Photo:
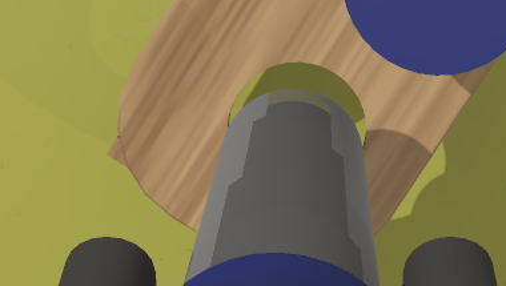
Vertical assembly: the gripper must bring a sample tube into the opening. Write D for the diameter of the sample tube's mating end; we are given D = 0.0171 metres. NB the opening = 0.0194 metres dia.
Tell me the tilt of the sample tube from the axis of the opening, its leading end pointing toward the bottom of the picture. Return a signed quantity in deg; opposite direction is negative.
-3
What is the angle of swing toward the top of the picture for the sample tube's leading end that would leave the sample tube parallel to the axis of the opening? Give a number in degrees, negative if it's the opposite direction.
-3
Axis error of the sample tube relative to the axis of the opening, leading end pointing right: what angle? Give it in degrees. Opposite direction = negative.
-1
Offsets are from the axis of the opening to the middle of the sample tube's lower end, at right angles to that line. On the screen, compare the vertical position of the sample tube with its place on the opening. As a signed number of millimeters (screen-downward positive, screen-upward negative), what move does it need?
+2.2 mm
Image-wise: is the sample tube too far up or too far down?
Too far up
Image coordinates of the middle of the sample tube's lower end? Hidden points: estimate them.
[292, 154]
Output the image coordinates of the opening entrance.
[297, 130]
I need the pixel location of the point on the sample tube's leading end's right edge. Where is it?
[355, 154]
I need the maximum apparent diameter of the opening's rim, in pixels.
139 px
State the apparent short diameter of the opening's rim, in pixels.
135 px
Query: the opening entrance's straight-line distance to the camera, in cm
15.2 cm
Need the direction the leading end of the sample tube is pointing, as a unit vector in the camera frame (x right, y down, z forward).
[0.00, -0.16, 0.99]
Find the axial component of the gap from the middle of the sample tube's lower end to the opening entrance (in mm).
19.3 mm
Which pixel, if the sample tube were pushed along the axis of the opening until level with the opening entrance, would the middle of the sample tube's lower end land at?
[298, 115]
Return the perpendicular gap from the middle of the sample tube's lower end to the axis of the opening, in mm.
2.2 mm
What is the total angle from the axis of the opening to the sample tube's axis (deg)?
3 degrees
